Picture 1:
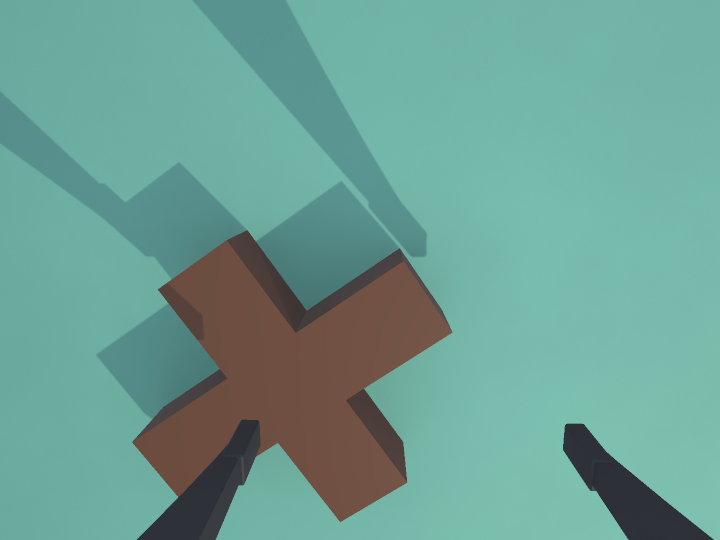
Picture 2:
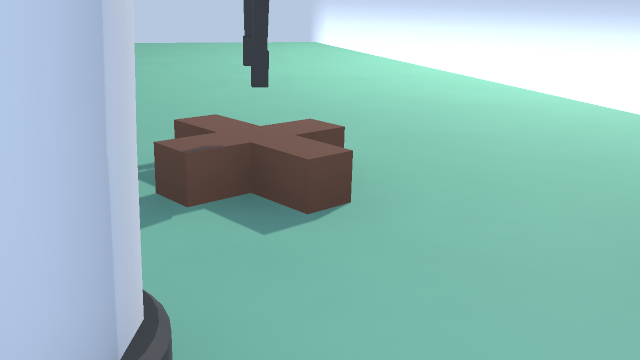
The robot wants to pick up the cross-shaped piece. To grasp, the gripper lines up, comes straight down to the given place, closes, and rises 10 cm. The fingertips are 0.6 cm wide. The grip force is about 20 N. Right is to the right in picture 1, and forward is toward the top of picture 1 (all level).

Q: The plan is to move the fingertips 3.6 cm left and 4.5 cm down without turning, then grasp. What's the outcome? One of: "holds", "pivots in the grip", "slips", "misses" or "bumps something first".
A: holds

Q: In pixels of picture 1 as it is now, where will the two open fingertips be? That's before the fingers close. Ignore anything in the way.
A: (193, 369) and (423, 371)

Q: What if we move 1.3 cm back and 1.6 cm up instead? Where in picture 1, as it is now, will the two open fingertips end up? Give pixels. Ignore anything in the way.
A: (249, 507) and (581, 513)
